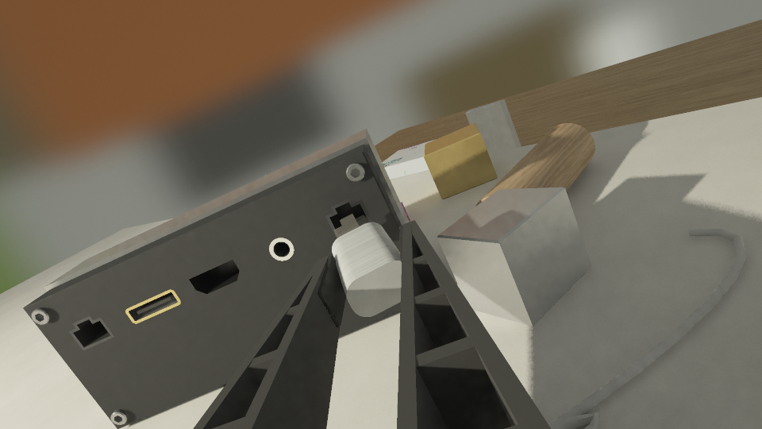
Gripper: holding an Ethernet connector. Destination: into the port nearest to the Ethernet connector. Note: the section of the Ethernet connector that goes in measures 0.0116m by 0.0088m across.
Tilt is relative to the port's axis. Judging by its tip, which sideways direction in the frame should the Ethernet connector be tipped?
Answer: Right
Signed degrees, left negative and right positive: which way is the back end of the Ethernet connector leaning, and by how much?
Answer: +11°
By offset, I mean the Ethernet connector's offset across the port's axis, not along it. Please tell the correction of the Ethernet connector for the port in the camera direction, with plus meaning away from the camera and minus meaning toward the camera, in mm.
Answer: -1.5 mm
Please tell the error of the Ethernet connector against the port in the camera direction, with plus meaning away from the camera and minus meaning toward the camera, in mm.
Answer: +1.5 mm
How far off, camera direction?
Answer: 1.5 mm too far from the camera.
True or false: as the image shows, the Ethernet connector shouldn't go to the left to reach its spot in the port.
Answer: False
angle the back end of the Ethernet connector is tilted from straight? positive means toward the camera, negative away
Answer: +2°
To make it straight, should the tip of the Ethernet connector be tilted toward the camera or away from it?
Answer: The tip should be tilted 2° toward the camera.
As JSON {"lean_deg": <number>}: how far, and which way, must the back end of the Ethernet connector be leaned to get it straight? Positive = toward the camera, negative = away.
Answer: {"lean_deg": -2}
